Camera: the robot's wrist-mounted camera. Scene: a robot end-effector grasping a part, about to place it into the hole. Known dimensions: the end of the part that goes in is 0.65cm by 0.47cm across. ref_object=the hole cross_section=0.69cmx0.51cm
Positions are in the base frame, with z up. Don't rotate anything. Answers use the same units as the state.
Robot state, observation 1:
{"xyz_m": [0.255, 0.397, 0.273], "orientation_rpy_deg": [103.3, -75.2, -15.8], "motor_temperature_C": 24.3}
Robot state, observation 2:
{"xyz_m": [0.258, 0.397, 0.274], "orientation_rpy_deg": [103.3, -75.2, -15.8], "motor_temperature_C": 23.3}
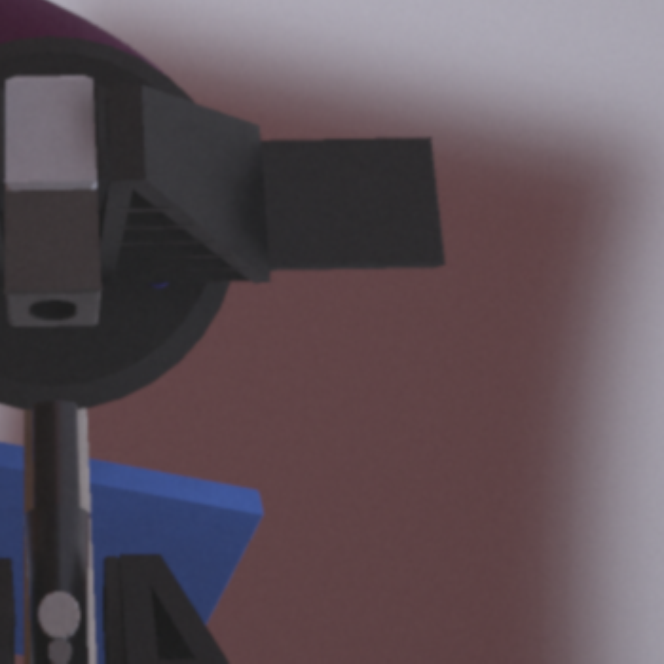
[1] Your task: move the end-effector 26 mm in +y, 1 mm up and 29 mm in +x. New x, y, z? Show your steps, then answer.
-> Now at [0.258, 0.397, 0.274]
Move by [0.029, 0.026, 0.001]
x: 0.258 + 0.029 = 0.287
y: 0.397 + 0.026 = 0.423
z: 0.274 + 0.001 = 0.275
So: [0.287, 0.423, 0.275]

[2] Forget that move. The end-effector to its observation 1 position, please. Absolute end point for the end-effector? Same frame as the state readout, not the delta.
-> [0.255, 0.397, 0.273]

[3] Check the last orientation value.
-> [103.3, -75.2, -15.8]
